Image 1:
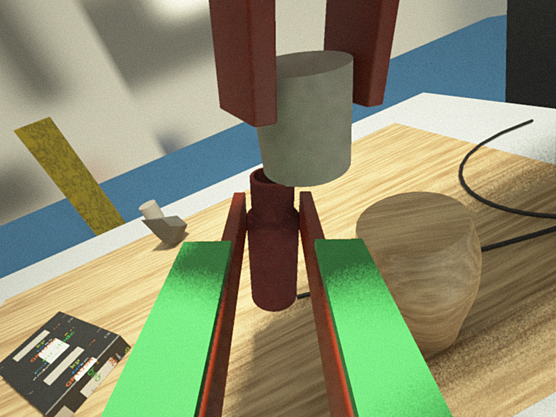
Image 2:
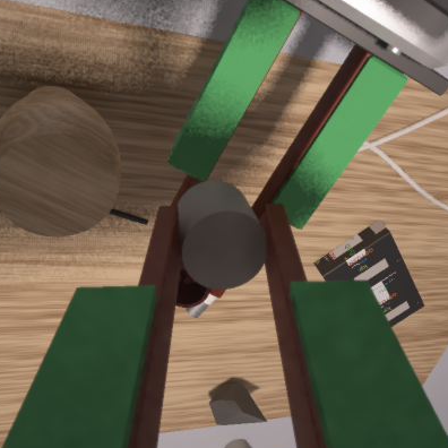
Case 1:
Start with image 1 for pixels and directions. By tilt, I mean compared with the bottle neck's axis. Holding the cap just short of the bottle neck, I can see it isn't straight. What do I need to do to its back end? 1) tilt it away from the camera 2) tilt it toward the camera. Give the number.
1
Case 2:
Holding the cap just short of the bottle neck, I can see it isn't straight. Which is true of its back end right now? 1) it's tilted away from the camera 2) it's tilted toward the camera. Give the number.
2
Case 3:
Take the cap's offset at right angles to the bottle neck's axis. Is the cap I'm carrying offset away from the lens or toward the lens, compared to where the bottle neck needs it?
It's offset toward the lens.
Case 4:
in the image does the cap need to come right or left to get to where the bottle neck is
left
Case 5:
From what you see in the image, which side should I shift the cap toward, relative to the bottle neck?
The left
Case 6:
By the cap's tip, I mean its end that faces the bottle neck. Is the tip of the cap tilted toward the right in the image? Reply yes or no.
yes
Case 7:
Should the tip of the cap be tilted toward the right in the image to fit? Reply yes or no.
no
